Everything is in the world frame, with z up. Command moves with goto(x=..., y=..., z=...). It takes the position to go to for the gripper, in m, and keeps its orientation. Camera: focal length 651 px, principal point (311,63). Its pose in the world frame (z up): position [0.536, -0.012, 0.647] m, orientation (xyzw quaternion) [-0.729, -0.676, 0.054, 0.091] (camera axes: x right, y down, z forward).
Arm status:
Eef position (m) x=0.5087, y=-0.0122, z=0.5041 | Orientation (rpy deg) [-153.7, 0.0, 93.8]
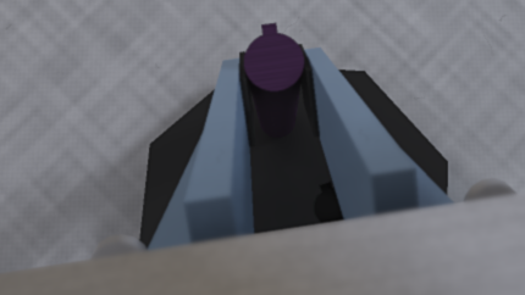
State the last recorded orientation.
[-153.7, 0.0, 93.8]
